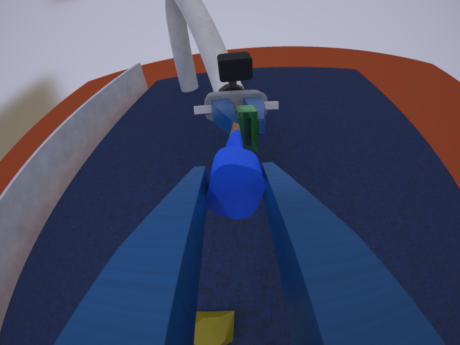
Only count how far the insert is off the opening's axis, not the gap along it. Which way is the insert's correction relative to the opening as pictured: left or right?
Right
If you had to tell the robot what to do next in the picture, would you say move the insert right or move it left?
I'd say move it right.
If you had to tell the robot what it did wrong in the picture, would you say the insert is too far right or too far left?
I'd say it's too far left.
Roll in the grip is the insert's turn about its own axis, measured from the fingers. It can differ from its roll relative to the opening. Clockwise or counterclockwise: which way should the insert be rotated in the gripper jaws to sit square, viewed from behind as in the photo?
Counterclockwise
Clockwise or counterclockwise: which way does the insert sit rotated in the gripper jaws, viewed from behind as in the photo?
Clockwise
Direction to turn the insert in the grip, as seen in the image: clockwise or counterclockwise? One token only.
counterclockwise
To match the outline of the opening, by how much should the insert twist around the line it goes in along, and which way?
Anticlockwise, 19°.
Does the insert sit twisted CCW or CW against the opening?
It sits twisted 19° CW.
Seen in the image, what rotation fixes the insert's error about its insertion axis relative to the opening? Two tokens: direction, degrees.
anticlockwise 19
